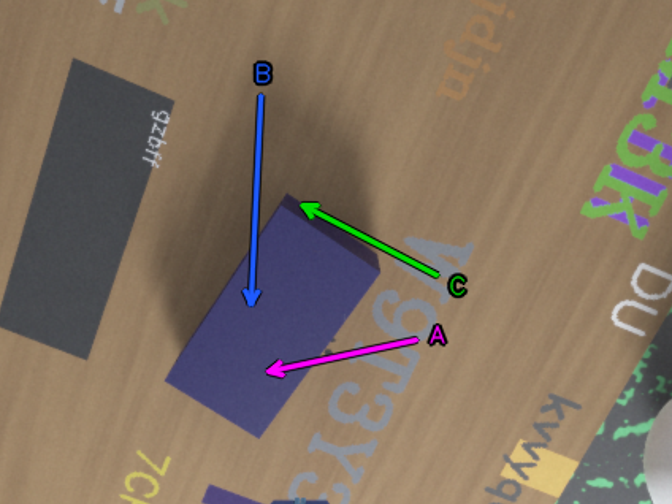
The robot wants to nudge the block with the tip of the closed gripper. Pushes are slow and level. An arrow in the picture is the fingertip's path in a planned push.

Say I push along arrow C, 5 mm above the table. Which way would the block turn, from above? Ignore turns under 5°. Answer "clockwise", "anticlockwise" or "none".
anticlockwise
